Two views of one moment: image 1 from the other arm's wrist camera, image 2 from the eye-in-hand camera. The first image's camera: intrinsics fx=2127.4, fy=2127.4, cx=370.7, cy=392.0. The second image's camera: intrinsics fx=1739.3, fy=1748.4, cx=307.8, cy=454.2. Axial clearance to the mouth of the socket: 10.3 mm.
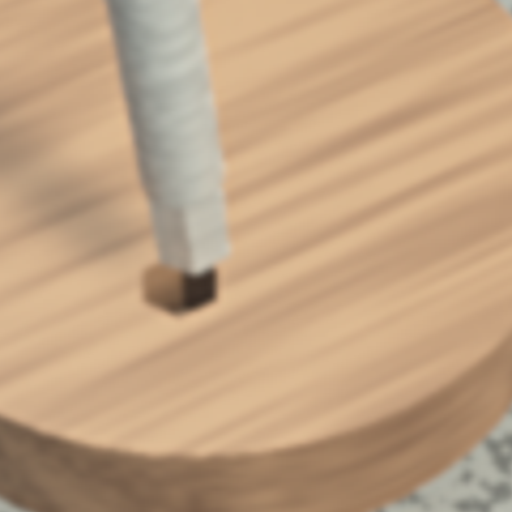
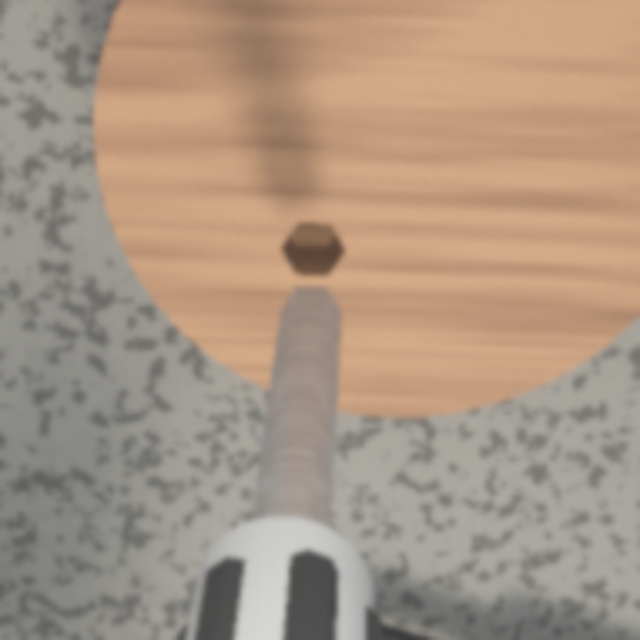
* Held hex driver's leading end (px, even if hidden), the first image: (194,247)
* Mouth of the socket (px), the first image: (180,285)
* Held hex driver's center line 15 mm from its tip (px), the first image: (176,140)
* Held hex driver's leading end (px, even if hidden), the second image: (311,310)
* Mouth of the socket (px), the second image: (313,249)
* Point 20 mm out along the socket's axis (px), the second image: (315,316)
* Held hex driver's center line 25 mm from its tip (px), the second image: (303,388)
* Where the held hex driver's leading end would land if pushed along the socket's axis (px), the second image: (310,276)
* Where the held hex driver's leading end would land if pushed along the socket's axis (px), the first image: (197,311)

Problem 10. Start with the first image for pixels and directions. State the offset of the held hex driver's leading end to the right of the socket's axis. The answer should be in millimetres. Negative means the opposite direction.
1.7

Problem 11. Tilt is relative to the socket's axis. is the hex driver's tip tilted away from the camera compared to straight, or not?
no

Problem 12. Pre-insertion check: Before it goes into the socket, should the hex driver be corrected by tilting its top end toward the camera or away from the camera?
Its top end should be tilted 3° toward the camera.

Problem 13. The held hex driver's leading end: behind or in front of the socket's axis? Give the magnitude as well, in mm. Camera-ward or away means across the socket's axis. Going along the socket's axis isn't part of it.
3.7 mm in front

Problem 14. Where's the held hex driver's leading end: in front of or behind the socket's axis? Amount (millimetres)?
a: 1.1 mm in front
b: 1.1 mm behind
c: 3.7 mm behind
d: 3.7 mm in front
d

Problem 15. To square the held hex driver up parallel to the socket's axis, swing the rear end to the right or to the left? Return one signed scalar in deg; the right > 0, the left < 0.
5

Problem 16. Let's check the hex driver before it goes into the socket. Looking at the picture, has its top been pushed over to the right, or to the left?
Left
